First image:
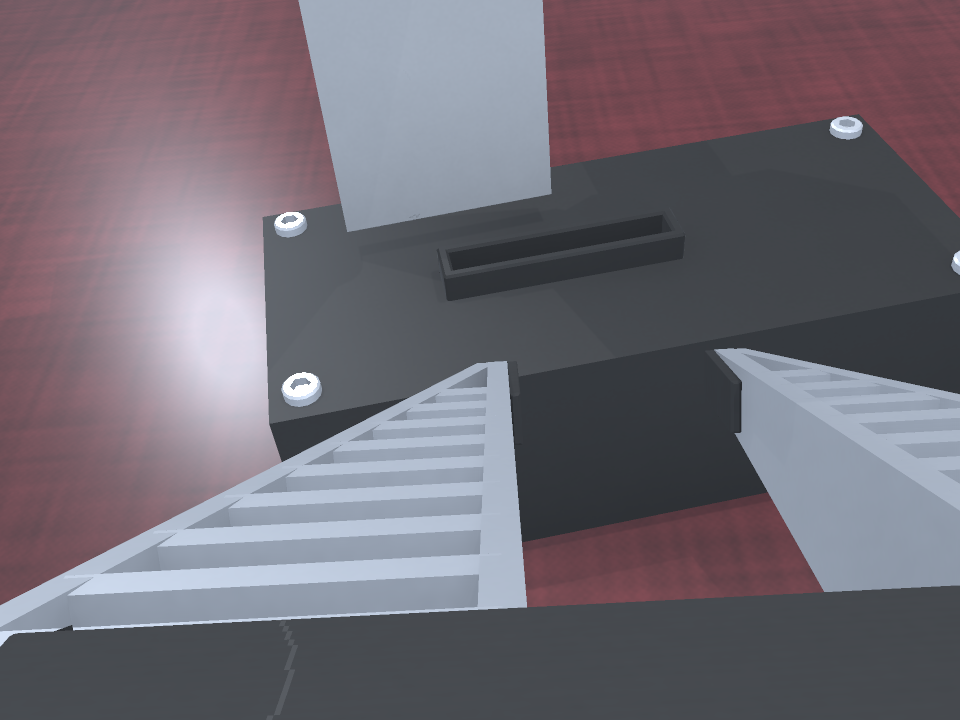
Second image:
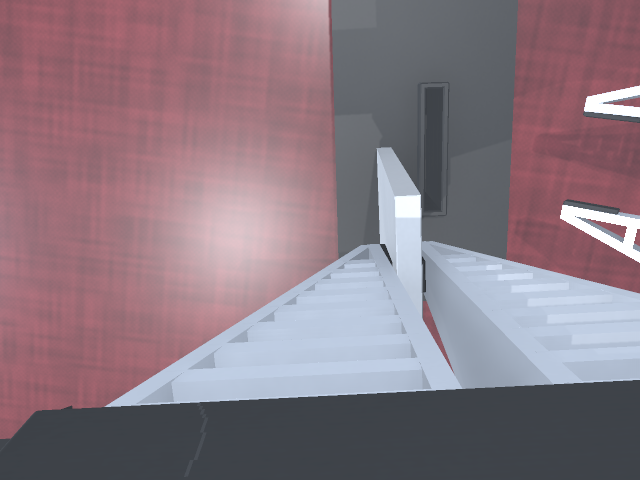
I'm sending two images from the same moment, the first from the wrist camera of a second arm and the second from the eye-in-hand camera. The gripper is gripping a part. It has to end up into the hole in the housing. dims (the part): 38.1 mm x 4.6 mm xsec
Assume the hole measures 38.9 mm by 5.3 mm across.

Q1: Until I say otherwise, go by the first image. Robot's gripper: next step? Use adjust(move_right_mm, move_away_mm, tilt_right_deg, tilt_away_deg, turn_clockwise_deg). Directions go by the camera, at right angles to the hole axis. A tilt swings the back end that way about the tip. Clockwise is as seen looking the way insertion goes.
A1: adjust(19.5, -12.7, 0, -2, 1)
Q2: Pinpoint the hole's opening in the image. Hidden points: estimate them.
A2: (560, 240)
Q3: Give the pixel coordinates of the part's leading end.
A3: (448, 207)
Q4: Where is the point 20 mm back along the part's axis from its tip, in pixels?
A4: (435, 108)
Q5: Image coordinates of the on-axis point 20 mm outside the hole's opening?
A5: (556, 139)
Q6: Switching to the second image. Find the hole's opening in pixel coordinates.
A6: (433, 151)
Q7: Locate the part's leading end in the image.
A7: (385, 206)
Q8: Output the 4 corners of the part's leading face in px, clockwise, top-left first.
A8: (376, 147), (391, 147), (394, 261), (380, 262)
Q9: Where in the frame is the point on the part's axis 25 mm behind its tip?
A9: (390, 222)
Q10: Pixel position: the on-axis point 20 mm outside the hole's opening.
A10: (444, 158)
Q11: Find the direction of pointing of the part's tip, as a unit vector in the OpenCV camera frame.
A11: [0.06, -0.25, 0.97]
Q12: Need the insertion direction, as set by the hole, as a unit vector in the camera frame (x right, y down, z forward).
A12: [0.03, -0.25, 0.97]
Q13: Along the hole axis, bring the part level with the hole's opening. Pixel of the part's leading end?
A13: (385, 205)
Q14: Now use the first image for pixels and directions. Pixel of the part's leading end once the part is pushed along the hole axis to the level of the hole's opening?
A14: (448, 208)
